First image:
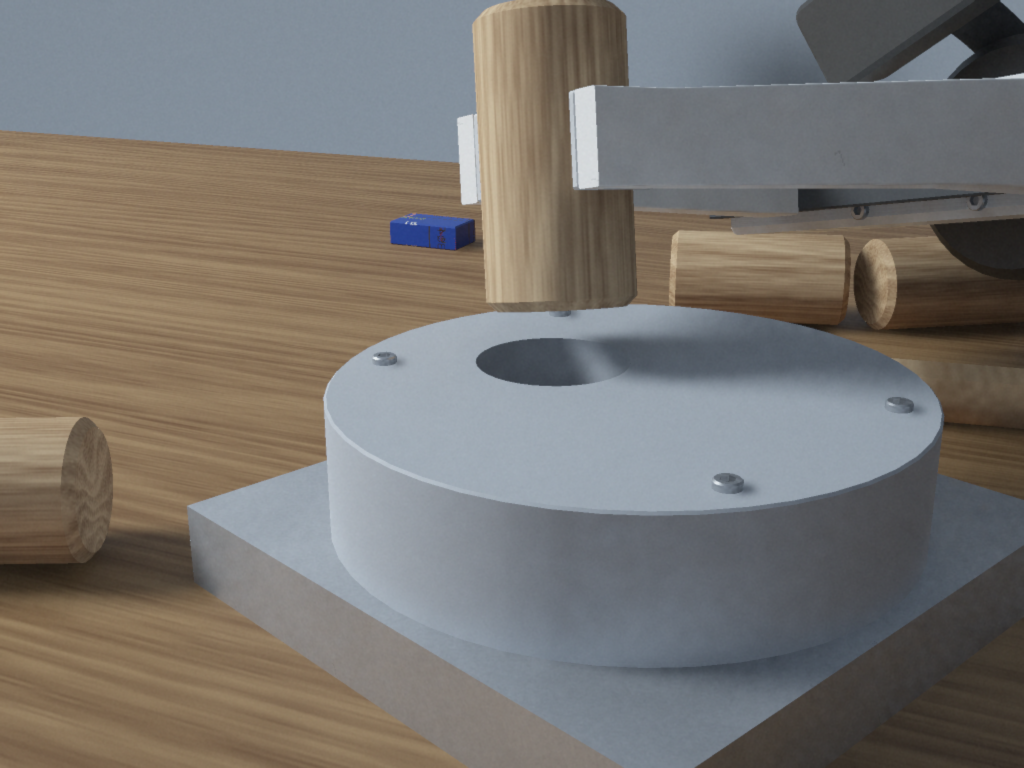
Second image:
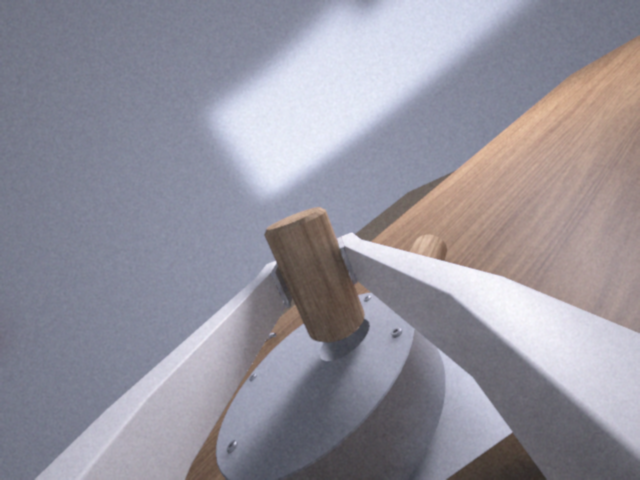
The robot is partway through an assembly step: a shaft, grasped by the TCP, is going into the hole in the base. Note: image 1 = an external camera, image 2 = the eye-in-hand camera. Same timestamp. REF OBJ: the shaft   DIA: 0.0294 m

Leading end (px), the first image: (562, 308)
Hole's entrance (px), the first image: (553, 360)
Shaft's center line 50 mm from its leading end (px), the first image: (550, 48)
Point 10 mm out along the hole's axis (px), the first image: (553, 311)
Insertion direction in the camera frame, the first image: [0.00, 0.94, 0.33]
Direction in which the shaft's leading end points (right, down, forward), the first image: [0.05, 0.99, 0.09]
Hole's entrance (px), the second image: (344, 338)
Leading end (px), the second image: (337, 324)
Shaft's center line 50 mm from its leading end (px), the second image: (299, 232)
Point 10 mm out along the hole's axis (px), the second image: (333, 322)
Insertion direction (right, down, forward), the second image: [0.56, 0.82, 0.10]
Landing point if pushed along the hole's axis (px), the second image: (347, 339)
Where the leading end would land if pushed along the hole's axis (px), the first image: (561, 354)

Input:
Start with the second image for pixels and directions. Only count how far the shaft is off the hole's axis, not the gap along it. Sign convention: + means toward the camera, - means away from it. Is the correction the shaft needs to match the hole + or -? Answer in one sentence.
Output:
The correction is -.

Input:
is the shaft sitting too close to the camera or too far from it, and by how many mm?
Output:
too close to the camera, 4 mm

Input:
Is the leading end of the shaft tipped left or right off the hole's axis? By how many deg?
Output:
Left, 11°

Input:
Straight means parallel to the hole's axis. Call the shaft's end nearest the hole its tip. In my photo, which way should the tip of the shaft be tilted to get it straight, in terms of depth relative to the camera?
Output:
Toward the camera

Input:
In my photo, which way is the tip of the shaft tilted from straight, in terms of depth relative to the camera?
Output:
Away from the camera

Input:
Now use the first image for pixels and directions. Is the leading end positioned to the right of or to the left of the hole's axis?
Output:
Right

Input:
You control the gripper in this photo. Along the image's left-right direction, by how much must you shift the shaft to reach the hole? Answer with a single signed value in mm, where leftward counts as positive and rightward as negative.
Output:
+2 mm
